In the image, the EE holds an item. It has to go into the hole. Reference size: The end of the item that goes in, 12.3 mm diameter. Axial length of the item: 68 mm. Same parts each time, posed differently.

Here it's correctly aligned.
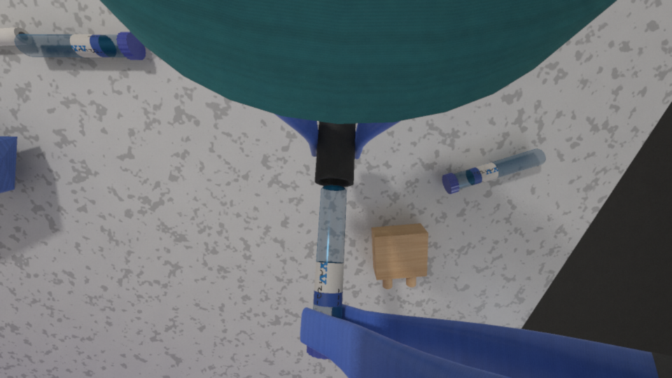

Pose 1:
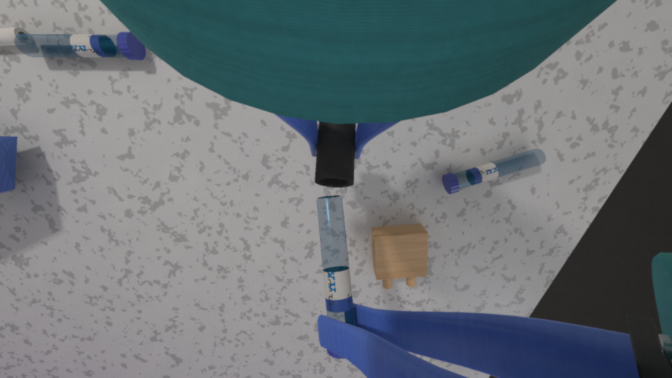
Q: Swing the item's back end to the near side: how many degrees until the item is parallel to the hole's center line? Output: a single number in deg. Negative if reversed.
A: 7
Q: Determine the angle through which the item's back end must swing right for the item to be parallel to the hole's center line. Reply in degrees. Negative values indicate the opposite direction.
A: -9
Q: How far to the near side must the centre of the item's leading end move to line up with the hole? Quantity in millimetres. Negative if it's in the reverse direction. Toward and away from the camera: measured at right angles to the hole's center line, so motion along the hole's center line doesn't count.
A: 2.2
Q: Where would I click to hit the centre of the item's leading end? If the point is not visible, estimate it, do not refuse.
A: (329, 196)
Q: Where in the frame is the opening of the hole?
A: (334, 182)
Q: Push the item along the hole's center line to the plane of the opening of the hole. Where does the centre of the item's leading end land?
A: (329, 183)

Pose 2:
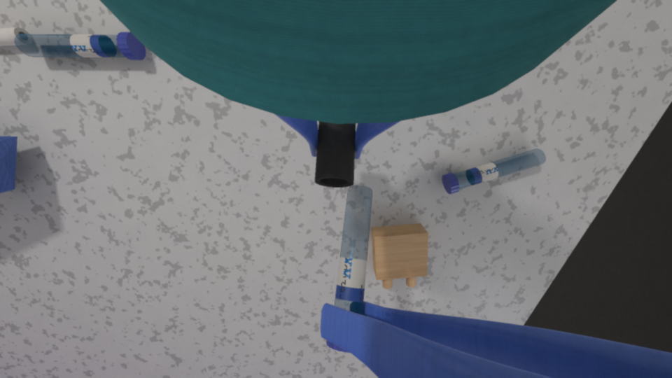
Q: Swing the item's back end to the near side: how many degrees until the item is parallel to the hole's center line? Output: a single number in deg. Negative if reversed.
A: -4
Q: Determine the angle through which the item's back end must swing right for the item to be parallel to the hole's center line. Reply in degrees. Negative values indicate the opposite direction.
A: 4
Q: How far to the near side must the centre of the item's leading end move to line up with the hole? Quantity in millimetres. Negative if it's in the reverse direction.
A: 5.6
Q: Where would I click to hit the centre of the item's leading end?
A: (360, 188)
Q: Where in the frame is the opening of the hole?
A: (334, 182)
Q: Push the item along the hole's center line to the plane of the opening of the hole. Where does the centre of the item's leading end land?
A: (360, 186)

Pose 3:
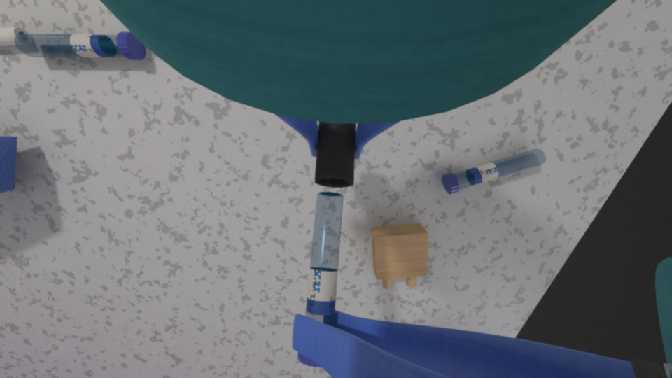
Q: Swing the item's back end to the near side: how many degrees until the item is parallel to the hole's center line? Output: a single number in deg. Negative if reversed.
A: 2
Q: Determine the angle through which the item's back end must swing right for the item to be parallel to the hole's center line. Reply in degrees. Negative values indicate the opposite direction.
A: 2
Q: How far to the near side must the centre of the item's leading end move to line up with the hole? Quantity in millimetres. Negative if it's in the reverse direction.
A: -0.9
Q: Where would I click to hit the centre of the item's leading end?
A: (330, 194)
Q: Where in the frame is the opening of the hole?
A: (334, 182)
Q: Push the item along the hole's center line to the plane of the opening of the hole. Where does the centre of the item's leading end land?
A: (331, 182)

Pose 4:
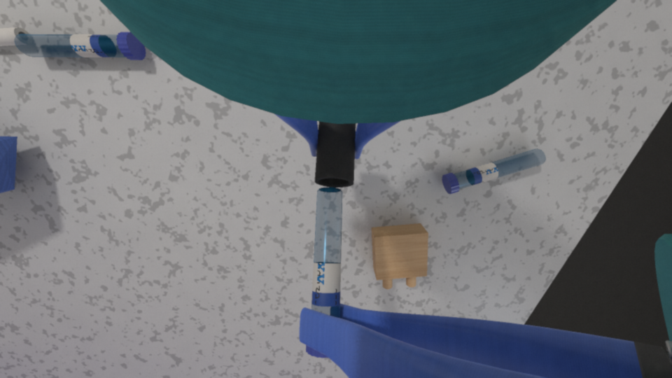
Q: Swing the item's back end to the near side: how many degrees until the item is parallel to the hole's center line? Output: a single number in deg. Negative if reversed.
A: 0
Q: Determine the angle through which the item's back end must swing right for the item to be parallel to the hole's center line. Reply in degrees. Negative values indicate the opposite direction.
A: -1
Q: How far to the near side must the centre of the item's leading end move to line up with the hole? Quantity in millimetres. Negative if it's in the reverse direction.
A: 2.3
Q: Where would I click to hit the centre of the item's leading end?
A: (329, 189)
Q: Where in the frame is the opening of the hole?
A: (334, 182)
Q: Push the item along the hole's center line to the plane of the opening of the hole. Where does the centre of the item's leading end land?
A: (330, 183)

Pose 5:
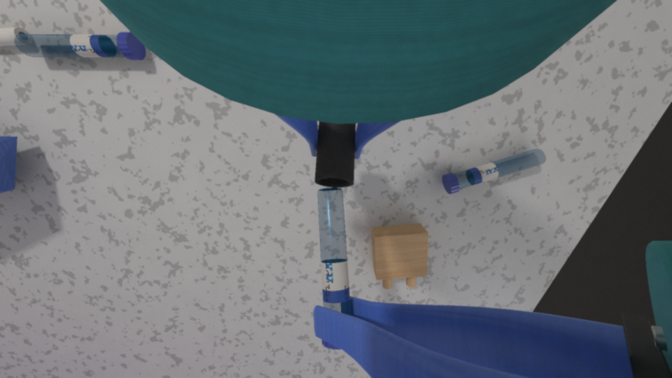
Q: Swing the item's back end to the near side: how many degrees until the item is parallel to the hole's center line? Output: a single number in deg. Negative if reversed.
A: 6
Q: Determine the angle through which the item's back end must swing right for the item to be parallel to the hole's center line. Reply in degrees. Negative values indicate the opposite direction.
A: -7
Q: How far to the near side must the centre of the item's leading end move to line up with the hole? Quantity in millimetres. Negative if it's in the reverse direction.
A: 2.8
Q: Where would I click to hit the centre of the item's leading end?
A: (329, 189)
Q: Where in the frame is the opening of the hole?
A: (334, 182)
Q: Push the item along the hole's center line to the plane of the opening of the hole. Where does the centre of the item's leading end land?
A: (330, 184)

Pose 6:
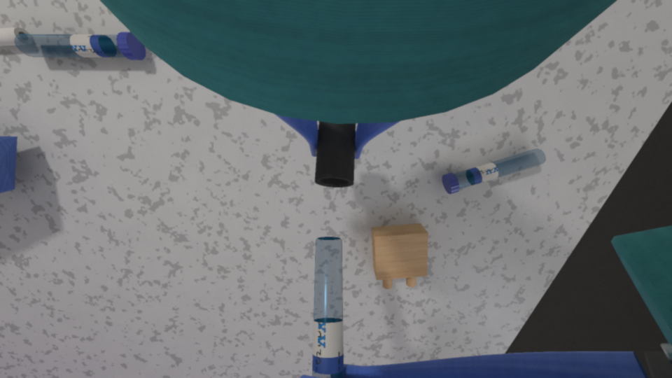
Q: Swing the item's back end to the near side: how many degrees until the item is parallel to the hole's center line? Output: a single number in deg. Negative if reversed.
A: -6
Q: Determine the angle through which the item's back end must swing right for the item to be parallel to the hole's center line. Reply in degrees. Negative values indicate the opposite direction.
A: -3
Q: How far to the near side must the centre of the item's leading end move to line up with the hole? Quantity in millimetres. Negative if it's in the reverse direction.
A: 3.0
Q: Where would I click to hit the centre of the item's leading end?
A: (328, 238)
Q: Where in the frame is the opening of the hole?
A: (334, 182)
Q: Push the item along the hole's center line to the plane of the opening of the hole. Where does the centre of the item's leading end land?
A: (331, 184)
